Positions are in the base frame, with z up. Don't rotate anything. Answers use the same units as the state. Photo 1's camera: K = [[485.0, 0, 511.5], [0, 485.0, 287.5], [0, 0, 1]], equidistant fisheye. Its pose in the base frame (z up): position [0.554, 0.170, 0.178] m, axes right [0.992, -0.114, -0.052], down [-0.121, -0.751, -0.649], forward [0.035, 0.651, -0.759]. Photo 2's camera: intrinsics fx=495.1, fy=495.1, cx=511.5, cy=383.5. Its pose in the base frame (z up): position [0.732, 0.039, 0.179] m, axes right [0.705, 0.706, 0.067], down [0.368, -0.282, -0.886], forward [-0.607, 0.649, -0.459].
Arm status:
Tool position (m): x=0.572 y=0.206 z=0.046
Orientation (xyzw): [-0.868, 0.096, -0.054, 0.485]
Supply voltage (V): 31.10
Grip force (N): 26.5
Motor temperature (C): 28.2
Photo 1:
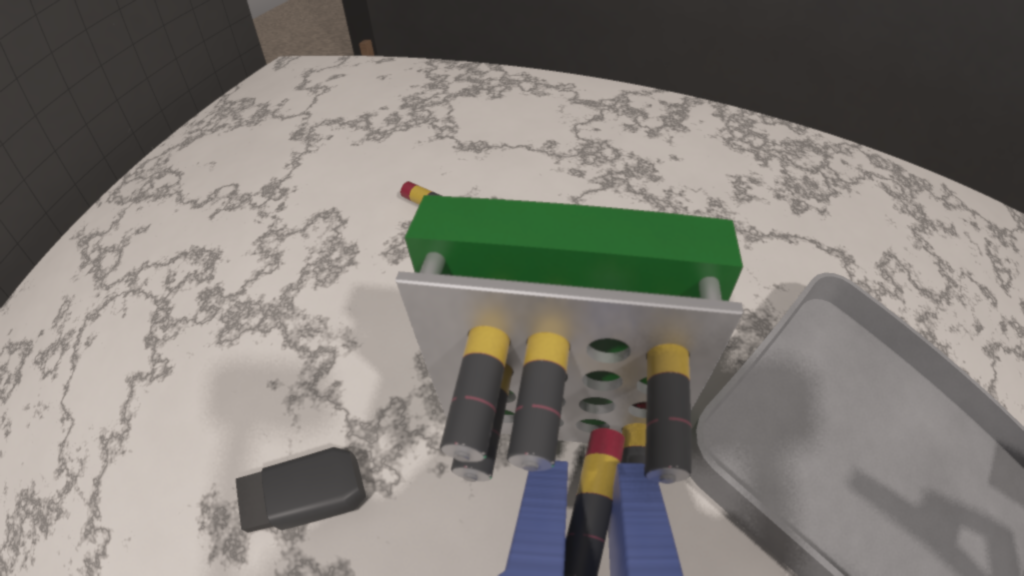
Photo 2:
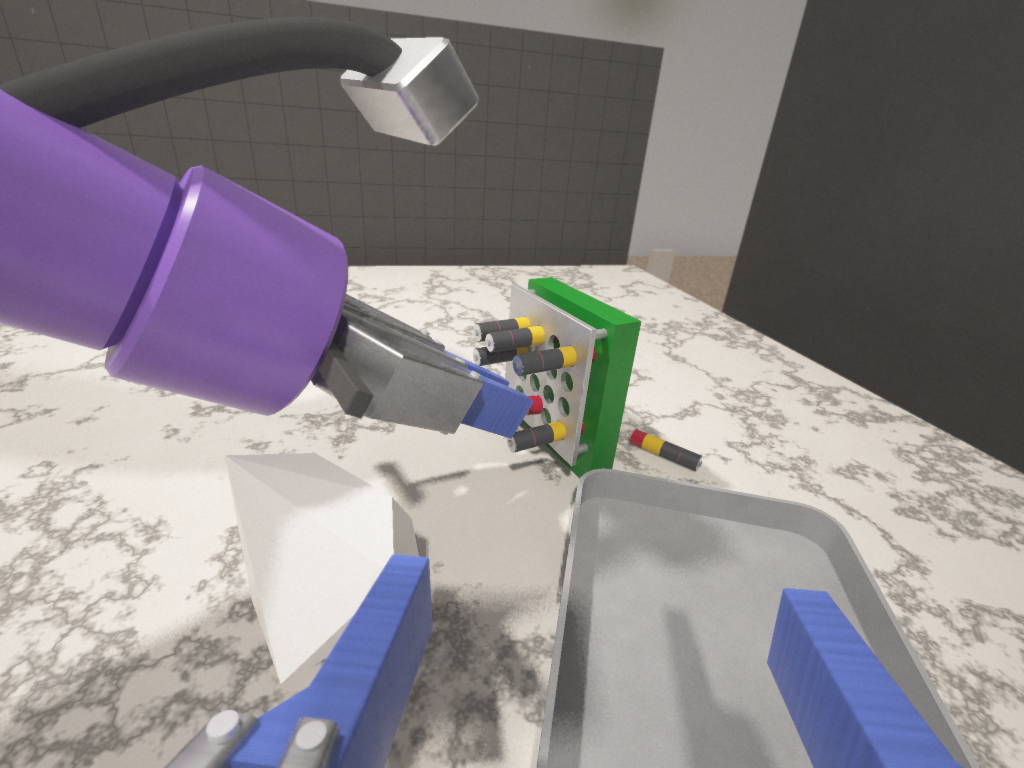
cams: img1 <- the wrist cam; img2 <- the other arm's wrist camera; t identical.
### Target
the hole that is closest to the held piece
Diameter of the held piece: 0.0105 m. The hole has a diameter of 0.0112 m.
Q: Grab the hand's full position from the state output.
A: x=0.572 y=0.206 z=0.046

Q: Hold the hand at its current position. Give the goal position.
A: x=0.572 y=0.206 z=0.046

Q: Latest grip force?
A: 26.5 N
